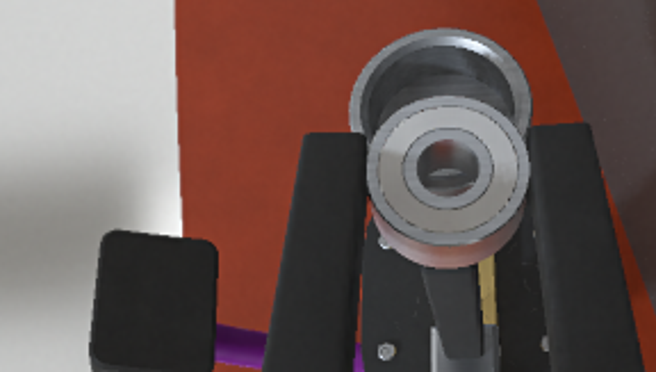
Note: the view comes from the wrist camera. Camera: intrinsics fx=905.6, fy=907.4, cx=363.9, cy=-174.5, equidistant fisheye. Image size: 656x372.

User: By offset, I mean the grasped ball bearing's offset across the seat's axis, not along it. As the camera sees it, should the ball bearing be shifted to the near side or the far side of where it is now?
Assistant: the far side
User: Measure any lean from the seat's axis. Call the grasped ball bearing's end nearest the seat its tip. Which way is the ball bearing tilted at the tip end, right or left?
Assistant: Left
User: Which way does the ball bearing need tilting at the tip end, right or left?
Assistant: Right
